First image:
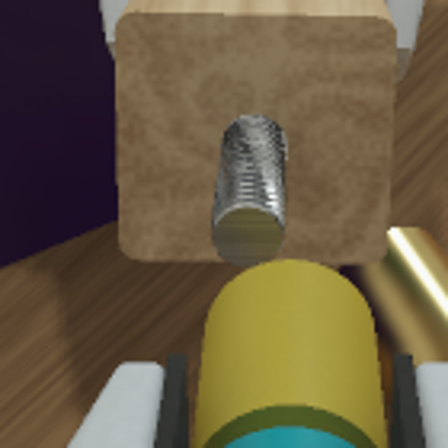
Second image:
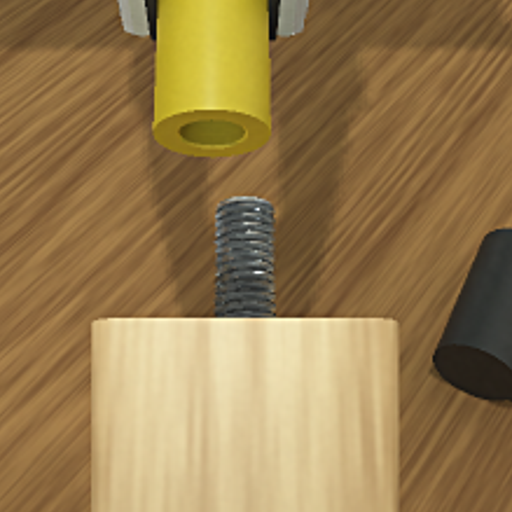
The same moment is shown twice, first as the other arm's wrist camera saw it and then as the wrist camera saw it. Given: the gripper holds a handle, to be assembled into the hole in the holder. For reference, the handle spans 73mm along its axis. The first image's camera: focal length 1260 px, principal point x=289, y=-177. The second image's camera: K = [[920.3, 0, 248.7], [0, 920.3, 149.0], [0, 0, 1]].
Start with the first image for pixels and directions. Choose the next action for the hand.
Swing the handle's rear end 4 degrees away from the viewer, pivoting on its tip. Shift the handle 3 mm to the right and 3 mm away from the viewer. Then push it straight in.
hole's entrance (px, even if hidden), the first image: x=289, y=337
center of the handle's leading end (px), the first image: x=247, y=237
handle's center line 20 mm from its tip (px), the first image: x=256, y=113
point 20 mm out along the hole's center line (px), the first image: x=289, y=200
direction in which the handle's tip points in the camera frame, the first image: [-0.01, 0.26, -0.96]
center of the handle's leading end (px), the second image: x=245, y=207
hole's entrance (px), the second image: x=212, y=134
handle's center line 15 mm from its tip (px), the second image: x=245, y=359
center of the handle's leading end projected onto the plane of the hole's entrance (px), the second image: x=244, y=123
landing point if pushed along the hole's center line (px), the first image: x=243, y=303

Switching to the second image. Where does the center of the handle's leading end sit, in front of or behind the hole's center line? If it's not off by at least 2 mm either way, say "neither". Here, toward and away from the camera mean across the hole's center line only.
in front

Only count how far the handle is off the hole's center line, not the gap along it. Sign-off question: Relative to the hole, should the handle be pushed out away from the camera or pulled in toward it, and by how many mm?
Out away from the camera, 3 mm
